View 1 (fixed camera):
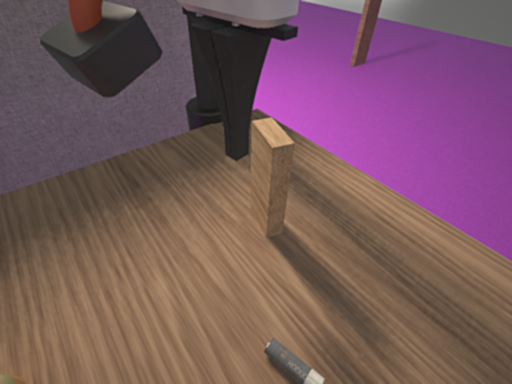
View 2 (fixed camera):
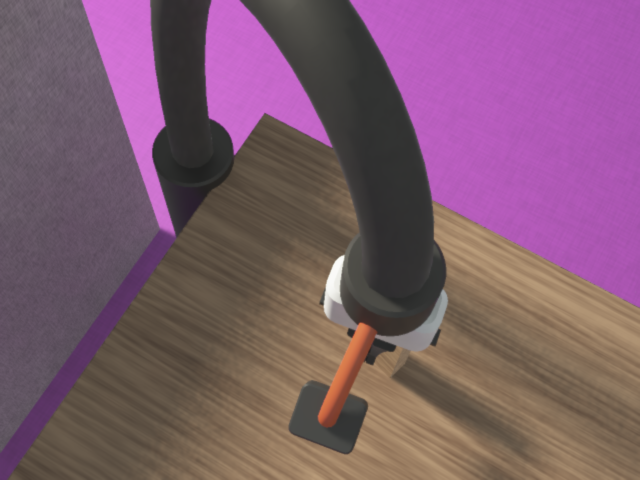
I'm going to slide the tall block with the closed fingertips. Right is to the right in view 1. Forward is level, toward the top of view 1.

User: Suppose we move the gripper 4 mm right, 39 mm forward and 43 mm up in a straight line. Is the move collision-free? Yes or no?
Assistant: Yes
